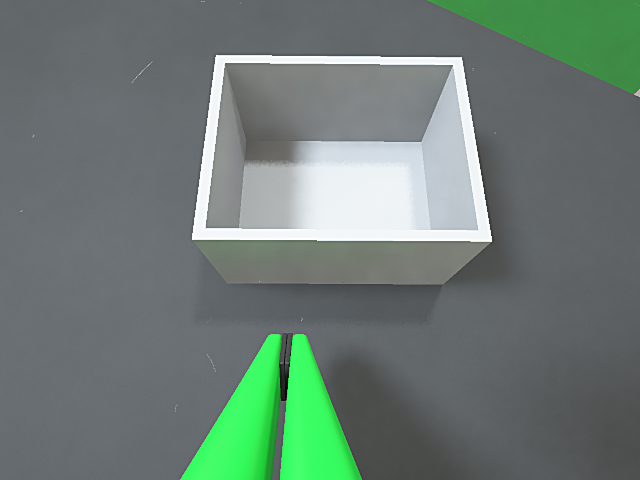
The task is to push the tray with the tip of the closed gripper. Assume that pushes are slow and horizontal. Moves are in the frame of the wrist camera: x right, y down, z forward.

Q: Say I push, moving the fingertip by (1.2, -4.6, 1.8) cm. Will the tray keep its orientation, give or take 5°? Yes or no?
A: Yes

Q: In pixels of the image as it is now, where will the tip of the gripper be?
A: (323, 221)

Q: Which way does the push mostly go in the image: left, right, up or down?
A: up

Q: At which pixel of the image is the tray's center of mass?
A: (336, 183)
